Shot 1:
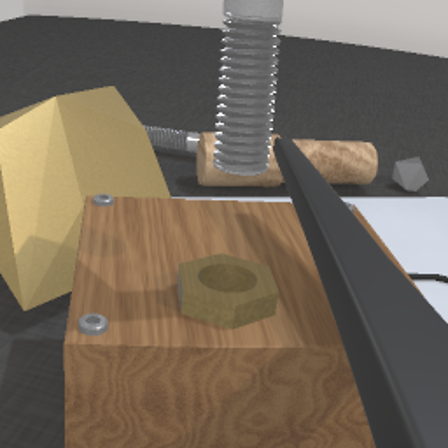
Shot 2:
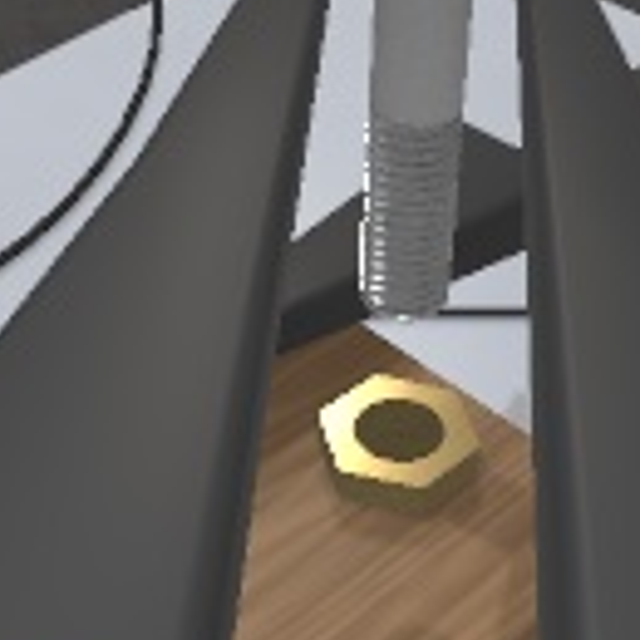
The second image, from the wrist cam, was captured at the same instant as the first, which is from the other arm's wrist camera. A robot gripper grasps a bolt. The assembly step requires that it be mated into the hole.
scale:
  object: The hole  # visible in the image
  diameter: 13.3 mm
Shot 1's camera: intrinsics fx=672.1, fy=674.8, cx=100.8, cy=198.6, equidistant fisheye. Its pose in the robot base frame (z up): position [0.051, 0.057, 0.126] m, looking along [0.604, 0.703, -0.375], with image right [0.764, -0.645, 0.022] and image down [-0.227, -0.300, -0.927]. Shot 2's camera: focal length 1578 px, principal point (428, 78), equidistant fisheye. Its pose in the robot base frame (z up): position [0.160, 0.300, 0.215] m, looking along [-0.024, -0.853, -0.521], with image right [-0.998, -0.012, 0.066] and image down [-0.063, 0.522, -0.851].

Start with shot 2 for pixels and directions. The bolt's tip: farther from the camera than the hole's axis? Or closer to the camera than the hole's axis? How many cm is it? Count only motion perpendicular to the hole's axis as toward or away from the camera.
closer, 0.04 cm
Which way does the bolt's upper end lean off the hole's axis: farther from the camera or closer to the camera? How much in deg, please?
0 degrees
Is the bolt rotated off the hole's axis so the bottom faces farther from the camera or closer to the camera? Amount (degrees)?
0 degrees
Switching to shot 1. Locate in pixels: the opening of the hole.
(227, 277)
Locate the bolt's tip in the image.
(240, 166)
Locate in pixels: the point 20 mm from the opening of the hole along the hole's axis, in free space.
(237, 192)
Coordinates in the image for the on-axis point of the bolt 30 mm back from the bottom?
(252, 20)
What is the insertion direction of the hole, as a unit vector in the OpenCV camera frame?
[-0.02, 0.93, 0.38]
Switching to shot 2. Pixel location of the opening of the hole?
(399, 429)
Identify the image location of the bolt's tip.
(404, 295)
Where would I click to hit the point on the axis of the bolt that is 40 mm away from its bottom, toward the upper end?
(420, 35)
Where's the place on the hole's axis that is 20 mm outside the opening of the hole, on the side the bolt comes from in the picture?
(407, 324)
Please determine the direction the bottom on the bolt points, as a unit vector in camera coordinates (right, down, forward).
[-0.06, 0.85, 0.53]
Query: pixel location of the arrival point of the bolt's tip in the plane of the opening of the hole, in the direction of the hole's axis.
(394, 430)
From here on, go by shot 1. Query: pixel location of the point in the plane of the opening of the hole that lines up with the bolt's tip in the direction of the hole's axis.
(228, 276)
